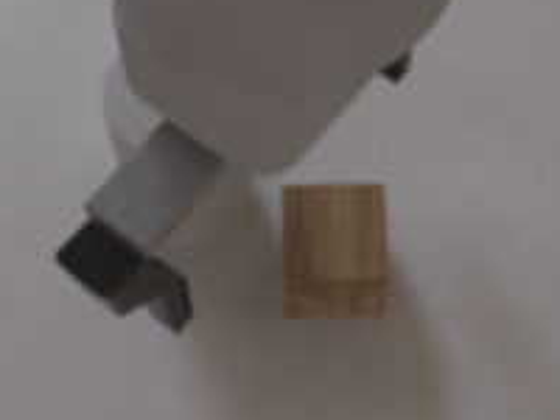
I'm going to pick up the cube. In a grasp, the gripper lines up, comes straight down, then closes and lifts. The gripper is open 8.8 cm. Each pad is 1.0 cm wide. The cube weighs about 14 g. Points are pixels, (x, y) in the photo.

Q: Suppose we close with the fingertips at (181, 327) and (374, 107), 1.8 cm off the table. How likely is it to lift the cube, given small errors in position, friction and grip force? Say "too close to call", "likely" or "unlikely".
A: unlikely
